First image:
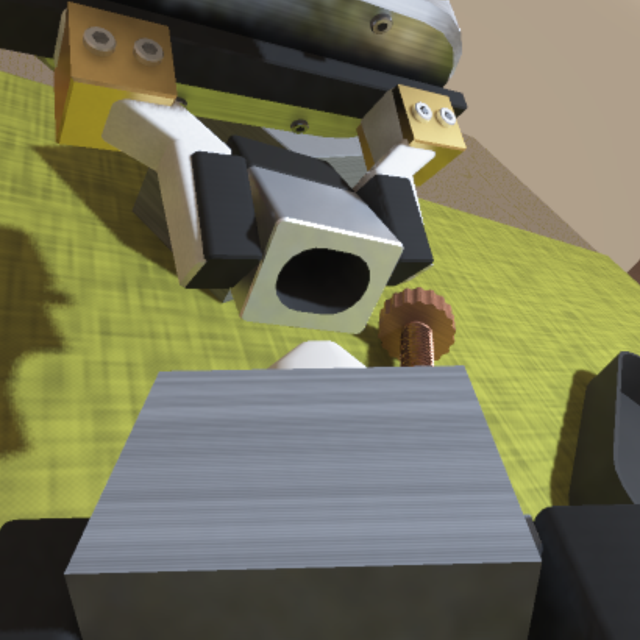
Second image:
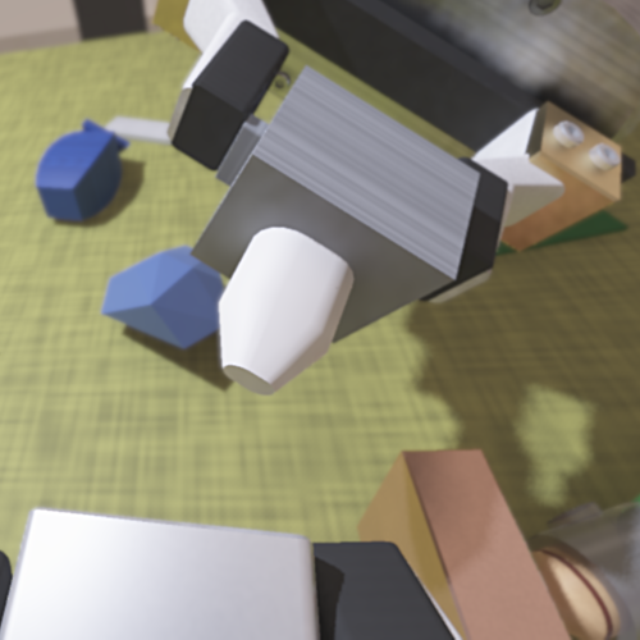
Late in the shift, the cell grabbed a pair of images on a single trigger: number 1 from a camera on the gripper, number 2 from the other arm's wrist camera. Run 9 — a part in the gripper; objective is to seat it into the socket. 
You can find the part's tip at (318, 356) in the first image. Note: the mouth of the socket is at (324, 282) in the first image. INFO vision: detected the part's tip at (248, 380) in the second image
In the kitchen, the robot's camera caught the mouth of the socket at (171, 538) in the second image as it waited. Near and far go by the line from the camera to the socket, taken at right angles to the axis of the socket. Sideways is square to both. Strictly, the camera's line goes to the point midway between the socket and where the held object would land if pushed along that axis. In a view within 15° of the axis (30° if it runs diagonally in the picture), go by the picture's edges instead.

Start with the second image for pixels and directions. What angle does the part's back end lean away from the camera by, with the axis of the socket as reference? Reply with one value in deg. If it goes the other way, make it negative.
-1
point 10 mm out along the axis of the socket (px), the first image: (343, 314)
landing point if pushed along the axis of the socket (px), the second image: (248, 548)
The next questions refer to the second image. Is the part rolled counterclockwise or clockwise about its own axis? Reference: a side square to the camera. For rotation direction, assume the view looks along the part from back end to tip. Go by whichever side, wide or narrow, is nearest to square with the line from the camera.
counterclockwise
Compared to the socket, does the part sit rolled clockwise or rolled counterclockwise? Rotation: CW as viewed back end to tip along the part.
counterclockwise
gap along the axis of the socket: 20.8 mm
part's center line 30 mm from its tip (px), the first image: (314, 526)
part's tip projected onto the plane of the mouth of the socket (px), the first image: (280, 280)
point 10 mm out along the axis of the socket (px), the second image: (178, 450)
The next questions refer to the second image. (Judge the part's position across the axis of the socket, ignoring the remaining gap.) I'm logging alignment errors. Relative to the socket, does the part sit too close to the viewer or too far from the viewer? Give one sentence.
It sits too far from the viewer.
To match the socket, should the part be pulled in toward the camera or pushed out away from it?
Pulled in
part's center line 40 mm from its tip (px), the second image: (332, 192)
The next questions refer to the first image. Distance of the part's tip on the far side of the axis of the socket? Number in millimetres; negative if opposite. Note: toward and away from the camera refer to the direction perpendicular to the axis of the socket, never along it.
-5.4
